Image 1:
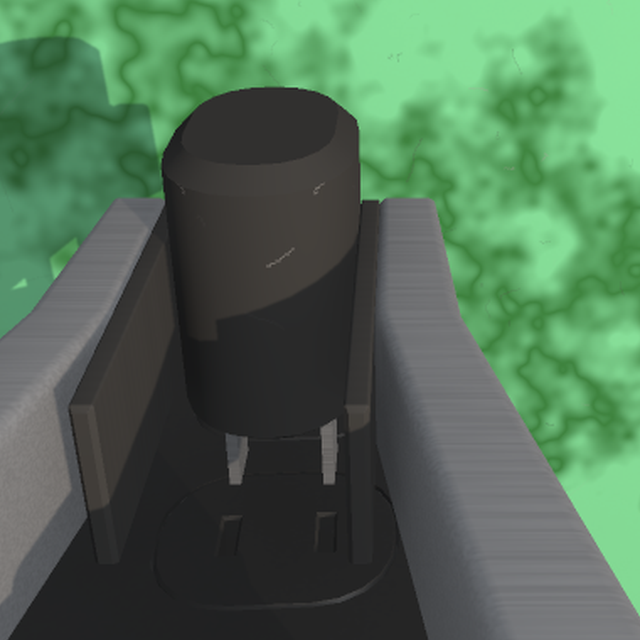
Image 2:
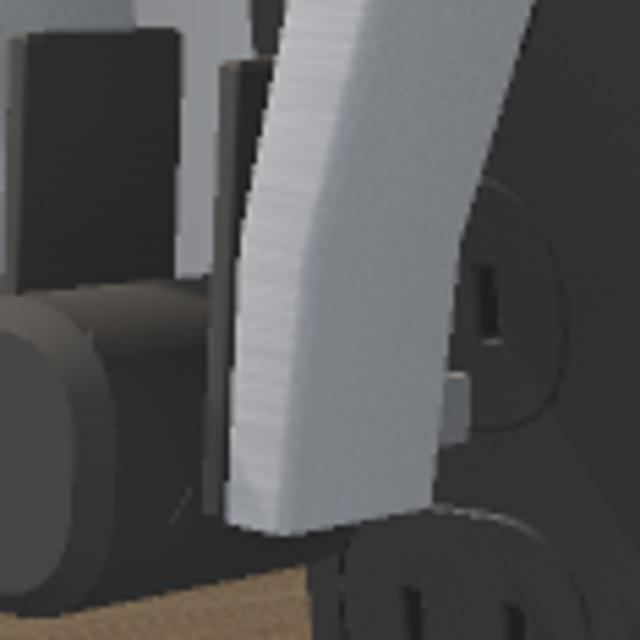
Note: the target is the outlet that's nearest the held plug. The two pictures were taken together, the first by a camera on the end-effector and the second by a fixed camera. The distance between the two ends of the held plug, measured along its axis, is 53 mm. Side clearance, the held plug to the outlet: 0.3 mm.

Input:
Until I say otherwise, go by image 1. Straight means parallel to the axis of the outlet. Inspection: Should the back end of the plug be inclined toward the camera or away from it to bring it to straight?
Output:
The back end should be inclined 9° away from the camera.
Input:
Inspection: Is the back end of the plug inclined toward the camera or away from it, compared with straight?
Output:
The back end is inclined 9° toward the camera.
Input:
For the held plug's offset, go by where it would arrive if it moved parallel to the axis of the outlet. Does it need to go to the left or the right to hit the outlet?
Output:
left
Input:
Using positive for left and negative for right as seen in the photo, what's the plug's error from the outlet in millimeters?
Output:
-1 mm
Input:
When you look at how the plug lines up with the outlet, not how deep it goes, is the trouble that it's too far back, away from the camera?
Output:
Yes
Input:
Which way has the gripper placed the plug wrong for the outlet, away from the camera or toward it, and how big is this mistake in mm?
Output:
Away from the camera, 9 mm.
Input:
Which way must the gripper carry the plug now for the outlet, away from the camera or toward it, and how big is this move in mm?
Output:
Toward the camera, 9 mm.
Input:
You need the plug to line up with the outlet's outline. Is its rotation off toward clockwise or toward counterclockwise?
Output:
It's off toward clockwise.
